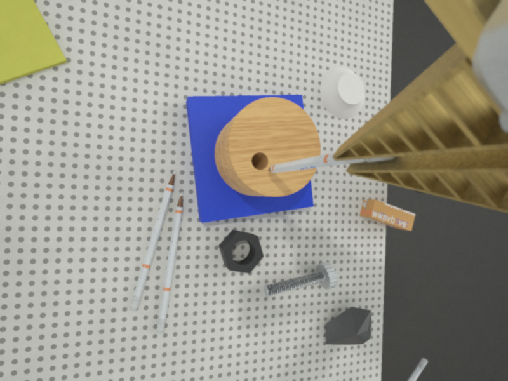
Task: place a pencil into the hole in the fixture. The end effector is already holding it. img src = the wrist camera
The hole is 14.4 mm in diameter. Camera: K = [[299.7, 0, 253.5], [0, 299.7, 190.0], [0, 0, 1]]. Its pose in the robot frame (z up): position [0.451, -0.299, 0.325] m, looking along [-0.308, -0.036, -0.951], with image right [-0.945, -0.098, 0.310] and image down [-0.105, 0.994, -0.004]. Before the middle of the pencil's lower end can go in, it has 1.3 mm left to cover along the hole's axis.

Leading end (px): (267, 170)
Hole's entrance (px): (259, 161)
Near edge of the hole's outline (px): (251, 163)
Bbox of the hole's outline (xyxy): [251, 152, 268, 169]
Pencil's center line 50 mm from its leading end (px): (293, 166)
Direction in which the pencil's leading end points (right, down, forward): [-0.30, -0.01, 0.96]
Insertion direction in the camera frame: [-0.31, 0.00, 0.95]
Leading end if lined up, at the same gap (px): (260, 161)
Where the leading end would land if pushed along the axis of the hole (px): (267, 170)
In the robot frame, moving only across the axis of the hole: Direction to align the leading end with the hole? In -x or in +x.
+x
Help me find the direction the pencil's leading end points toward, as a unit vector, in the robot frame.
[-0.01, -0.02, -1.00]
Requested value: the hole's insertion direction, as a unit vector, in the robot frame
[0.00, 0.00, -1.00]
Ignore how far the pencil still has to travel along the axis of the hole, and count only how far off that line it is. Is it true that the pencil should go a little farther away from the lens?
No
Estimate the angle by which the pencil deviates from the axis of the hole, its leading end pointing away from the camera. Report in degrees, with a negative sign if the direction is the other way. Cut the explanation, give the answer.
1.1
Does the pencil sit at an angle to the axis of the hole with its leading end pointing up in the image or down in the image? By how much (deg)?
Up, 0.6°
